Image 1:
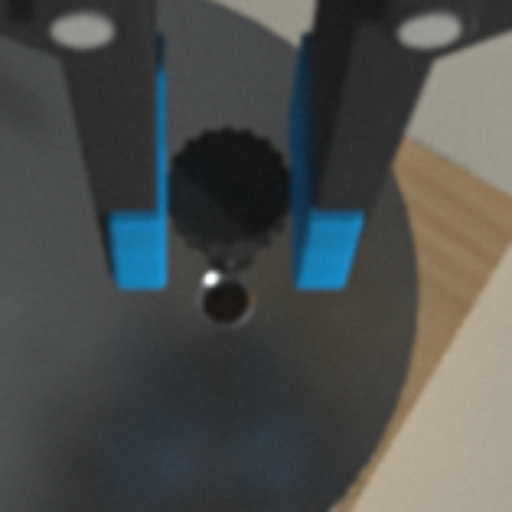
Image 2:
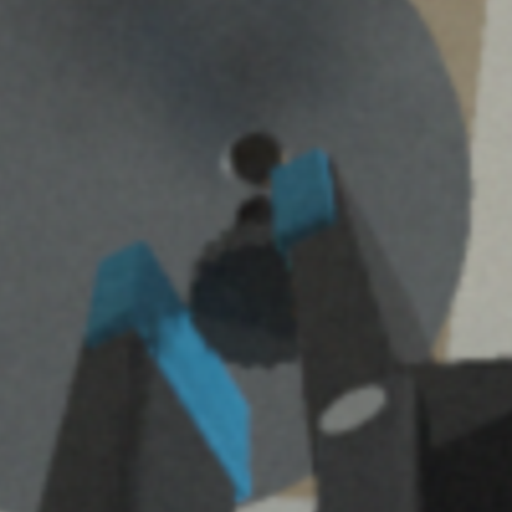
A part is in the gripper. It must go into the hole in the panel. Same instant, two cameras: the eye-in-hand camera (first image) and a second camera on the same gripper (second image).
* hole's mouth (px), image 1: (225, 299)
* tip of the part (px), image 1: (230, 255)
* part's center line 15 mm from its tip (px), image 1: (229, 211)
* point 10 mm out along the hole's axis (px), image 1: (228, 275)
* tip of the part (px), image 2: (260, 217)
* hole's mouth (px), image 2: (255, 160)
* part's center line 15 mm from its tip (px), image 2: (259, 273)
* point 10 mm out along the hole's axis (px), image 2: (257, 189)
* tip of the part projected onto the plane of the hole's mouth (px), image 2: (256, 162)
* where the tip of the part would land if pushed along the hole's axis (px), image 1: (226, 301)
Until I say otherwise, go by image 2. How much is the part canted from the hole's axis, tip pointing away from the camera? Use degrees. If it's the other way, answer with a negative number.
-1
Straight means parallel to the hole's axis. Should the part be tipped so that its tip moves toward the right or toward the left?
Its tip should move toward the left.
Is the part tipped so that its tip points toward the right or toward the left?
Its tip points toward the right.
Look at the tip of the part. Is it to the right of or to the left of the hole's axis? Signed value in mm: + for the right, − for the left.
0.2
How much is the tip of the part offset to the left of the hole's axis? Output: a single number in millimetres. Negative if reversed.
-0.2
